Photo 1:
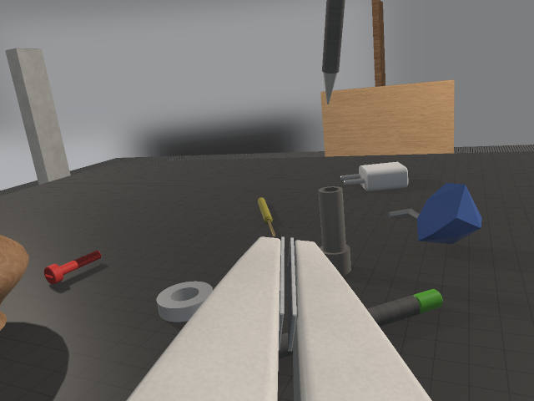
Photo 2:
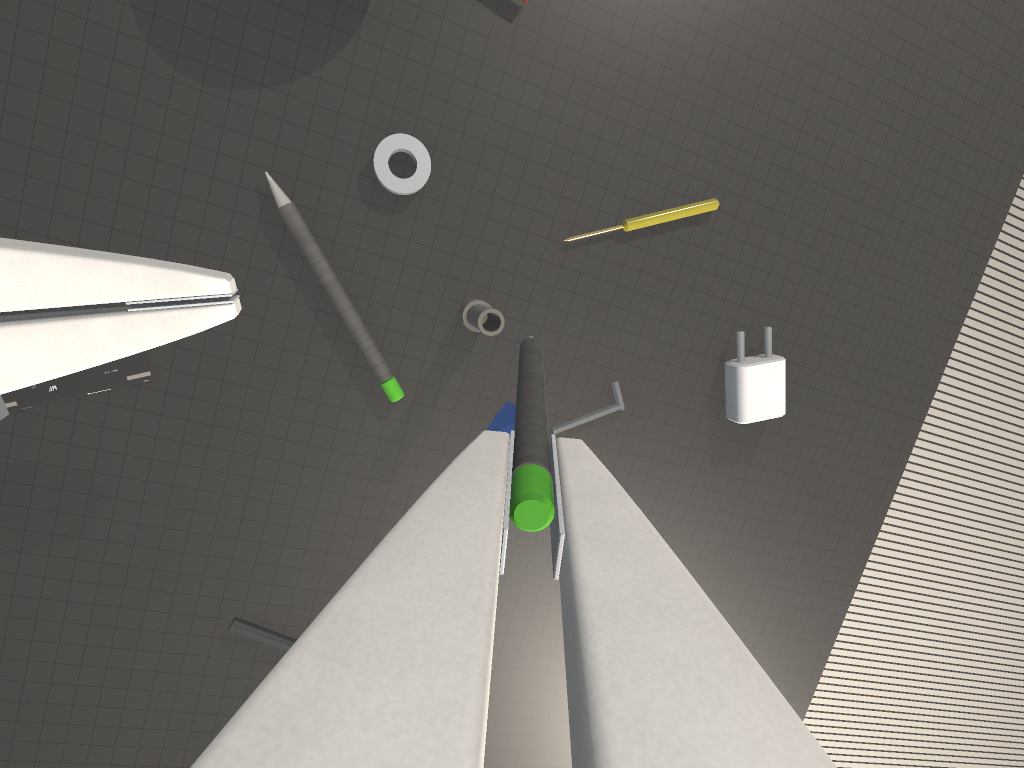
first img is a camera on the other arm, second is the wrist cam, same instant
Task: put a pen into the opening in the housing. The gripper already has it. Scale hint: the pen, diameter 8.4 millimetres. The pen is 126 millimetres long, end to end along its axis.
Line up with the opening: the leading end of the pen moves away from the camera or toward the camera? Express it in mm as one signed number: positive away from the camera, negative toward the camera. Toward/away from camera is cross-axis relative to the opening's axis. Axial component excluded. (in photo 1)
-6.9
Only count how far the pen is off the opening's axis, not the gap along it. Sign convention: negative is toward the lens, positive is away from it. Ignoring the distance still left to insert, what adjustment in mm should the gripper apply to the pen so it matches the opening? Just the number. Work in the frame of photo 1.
-6.9
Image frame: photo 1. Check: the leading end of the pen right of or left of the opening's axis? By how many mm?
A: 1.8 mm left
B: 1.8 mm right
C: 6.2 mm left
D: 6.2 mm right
B
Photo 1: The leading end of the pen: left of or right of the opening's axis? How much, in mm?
right, 1.8 mm
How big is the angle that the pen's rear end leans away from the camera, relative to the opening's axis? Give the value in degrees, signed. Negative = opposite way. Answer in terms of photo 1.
-16
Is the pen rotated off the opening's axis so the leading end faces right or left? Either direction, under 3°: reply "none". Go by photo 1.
left
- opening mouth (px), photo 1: (330, 189)
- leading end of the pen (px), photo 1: (327, 104)
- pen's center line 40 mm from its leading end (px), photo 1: (334, 21)
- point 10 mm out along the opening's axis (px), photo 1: (328, 170)
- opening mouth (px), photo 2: (491, 322)
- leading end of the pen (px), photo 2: (531, 336)
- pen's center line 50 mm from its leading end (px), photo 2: (531, 378)
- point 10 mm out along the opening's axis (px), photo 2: (495, 324)
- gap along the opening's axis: 43.4 mm
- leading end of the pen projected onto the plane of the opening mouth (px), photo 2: (505, 325)
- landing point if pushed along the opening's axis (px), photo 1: (333, 186)
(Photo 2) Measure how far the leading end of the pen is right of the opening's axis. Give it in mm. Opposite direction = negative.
6.9
